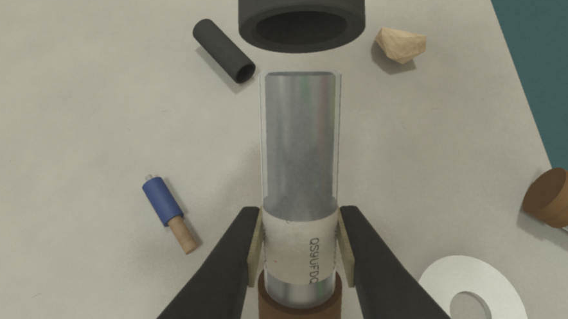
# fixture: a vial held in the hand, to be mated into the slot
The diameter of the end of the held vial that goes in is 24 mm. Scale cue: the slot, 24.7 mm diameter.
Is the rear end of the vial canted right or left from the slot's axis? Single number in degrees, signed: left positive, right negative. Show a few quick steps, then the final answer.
Leading end at [300, 69]
50 mm back along its center line: [299, 225]
If it were straight, that would be at [303, 247]
The difference has a component of 3.9 px left
At about 3.31 px/mm, that's 3.9 / 3.31 = 1.2 mm
Its rear end leans asin(1.2 / 50) = 1° that way, so its leading end points right
Final answer: +1

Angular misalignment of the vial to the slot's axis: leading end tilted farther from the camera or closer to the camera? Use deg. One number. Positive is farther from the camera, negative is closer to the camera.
-17

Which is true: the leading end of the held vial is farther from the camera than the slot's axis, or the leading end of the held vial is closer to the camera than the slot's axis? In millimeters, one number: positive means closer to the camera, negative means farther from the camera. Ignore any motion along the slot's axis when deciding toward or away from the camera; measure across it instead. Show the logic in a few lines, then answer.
Leading end at [300, 69], slot at [301, 33]
Gap along the axis ≈ 8.5 mm
Pushed straight in, it lands at [299, 41]
Its miss has a component of 7.1 px farther from the camera
Scale that way ≈ 1.33 px/mm
Offset = 7.1 / 1.33 = 5.3 mm
Final answer: -5.3

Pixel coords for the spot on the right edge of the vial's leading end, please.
[337, 69]

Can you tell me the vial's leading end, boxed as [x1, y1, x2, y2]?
[262, 68, 338, 71]

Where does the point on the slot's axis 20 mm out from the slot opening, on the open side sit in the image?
[302, 106]

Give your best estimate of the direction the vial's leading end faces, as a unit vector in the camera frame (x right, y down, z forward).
[-0.01, -0.97, -0.24]
